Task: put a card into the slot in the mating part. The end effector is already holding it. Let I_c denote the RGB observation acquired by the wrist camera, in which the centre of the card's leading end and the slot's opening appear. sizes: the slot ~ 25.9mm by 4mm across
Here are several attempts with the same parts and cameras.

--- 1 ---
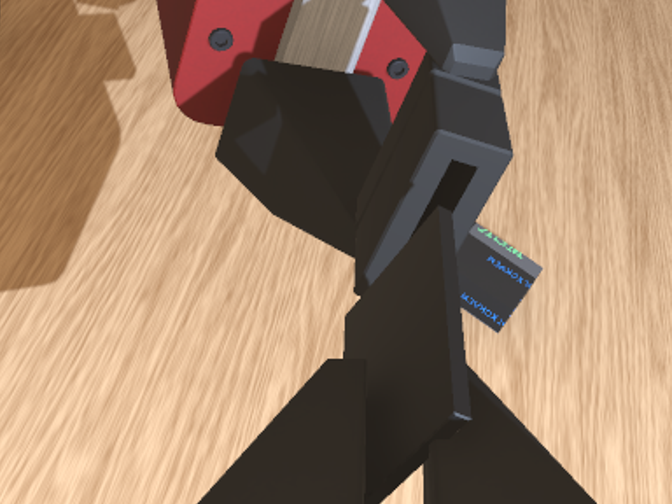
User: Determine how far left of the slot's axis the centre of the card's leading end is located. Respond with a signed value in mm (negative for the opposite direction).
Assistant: +5

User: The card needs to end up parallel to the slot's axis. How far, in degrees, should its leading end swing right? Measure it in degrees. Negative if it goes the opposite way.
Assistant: 0

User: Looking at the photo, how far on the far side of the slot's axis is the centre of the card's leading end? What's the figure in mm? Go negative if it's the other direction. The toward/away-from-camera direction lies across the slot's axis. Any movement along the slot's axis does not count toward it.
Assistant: -2

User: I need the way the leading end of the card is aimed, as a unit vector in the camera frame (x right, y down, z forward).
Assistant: [-0.01, -0.60, 0.80]

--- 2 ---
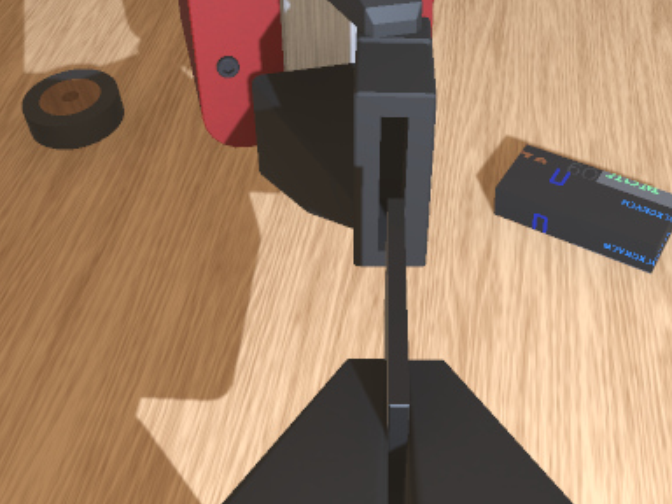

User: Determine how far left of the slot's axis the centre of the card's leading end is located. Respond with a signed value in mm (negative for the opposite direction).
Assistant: 0

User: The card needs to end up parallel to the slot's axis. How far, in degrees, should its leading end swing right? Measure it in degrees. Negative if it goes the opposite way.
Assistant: 0

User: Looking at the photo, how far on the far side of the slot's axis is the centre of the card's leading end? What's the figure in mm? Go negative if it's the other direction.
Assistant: 0

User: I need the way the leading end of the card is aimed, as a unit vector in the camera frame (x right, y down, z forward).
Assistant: [-0.01, -0.60, 0.80]

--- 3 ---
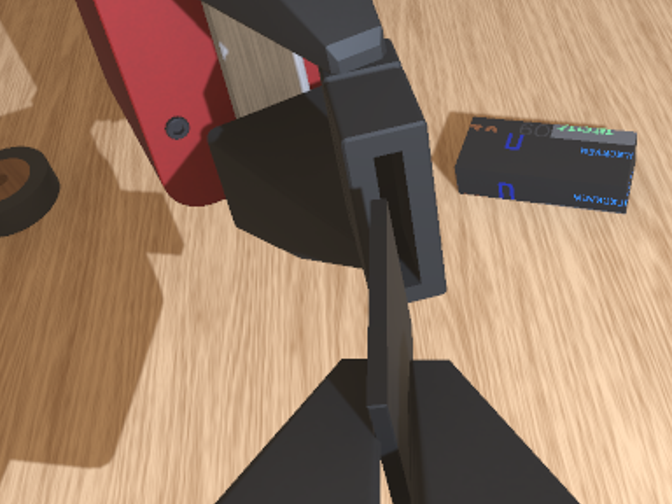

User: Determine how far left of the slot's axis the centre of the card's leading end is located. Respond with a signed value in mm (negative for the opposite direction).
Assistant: +3

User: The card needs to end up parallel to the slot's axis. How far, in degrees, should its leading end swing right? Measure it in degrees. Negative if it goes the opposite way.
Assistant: -11

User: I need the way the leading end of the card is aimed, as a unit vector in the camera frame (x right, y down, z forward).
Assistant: [-0.01, -0.60, 0.80]

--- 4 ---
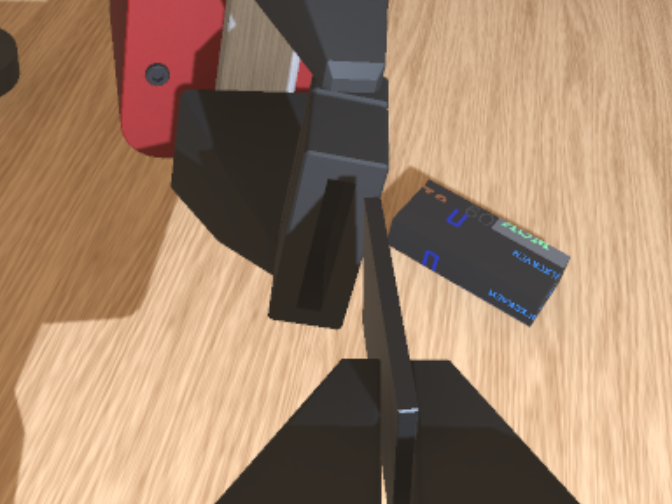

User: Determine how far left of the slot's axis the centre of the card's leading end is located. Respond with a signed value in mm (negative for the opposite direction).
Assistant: -7

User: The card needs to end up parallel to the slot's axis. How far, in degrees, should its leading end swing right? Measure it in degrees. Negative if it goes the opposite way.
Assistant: +7

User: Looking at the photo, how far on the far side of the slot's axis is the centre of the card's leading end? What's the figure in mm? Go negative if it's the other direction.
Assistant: -5

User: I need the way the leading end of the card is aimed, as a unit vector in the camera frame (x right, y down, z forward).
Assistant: [-0.13, -0.62, 0.77]

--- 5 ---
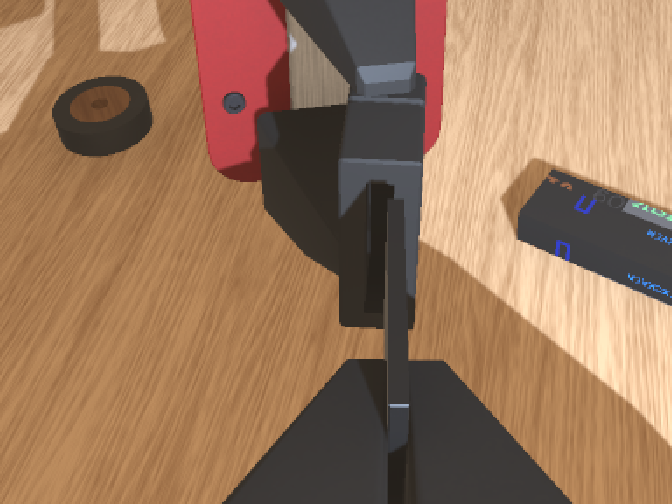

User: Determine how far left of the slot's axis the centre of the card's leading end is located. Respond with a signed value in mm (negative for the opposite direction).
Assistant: -2

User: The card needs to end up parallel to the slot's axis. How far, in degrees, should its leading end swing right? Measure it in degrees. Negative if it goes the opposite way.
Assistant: +3

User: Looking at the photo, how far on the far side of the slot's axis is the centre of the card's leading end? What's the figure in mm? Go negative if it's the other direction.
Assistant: -5

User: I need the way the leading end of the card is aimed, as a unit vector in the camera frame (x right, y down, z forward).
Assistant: [-0.01, -0.60, 0.80]

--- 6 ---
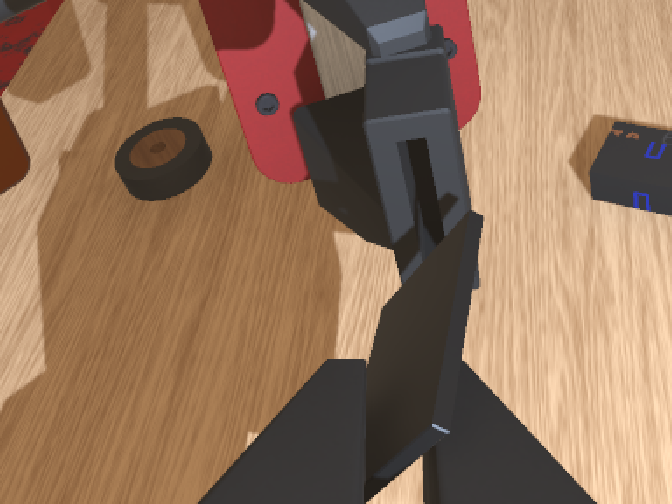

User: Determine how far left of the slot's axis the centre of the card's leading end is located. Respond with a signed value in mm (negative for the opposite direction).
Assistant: 0

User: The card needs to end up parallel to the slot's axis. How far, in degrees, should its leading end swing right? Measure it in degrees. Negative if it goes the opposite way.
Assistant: -11

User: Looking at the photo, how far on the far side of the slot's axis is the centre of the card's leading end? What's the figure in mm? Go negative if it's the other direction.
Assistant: +2

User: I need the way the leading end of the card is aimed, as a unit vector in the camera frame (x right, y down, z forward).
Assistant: [0.18, -0.62, 0.76]
